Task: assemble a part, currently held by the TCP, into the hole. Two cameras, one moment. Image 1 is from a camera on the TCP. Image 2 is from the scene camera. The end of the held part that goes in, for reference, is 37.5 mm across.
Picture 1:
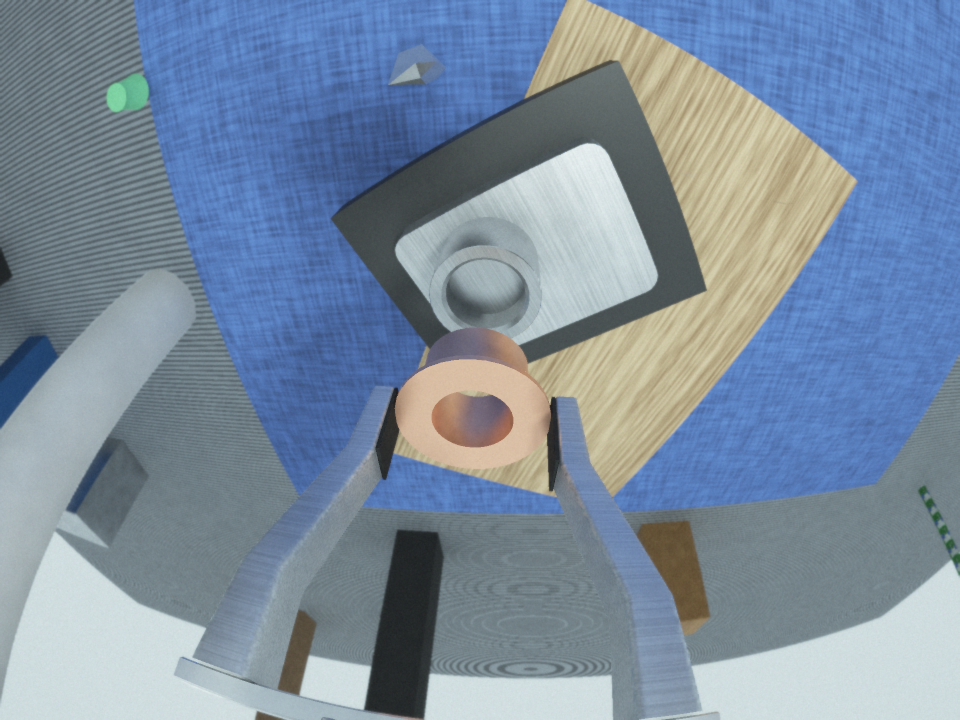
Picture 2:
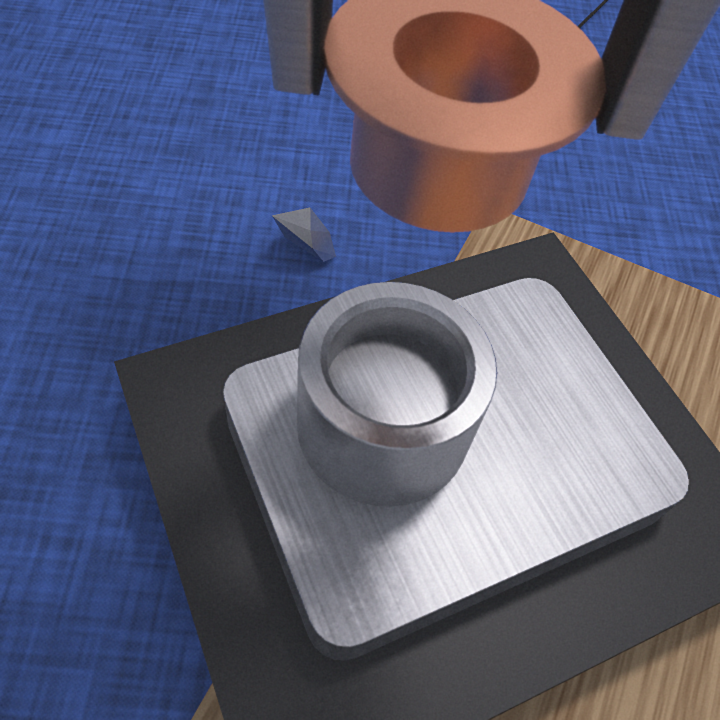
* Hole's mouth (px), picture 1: x=485, y=297
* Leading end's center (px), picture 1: x=476, y=369
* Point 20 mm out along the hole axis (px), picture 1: x=482, y=320
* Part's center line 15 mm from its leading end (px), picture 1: x=474, y=398
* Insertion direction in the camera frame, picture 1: [0.06, -0.62, 0.78]
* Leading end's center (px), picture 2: x=439, y=164
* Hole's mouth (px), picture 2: x=398, y=358
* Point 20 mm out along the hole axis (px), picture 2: x=408, y=315
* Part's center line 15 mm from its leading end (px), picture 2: x=454, y=104
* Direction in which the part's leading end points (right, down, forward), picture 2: [-0.09, 0.54, 0.84]
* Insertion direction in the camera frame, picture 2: [-0.08, 0.55, 0.83]
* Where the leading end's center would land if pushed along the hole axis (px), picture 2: x=400, y=339
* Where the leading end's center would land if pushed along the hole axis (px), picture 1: x=485, y=285

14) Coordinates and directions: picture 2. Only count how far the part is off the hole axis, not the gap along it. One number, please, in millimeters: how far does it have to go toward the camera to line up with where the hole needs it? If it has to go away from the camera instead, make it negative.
+6.6 mm

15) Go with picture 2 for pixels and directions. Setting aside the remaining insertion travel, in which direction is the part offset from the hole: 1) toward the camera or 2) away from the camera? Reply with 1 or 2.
2
